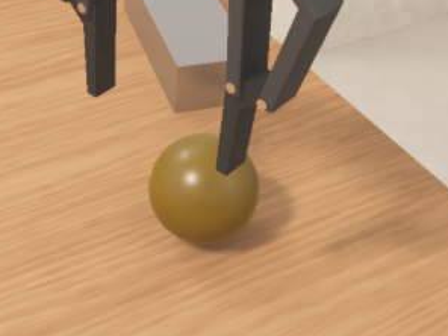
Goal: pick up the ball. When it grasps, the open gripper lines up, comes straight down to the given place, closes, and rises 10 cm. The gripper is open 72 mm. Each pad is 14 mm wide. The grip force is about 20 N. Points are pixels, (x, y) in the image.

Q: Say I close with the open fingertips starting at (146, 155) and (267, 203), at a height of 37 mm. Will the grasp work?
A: Yes.
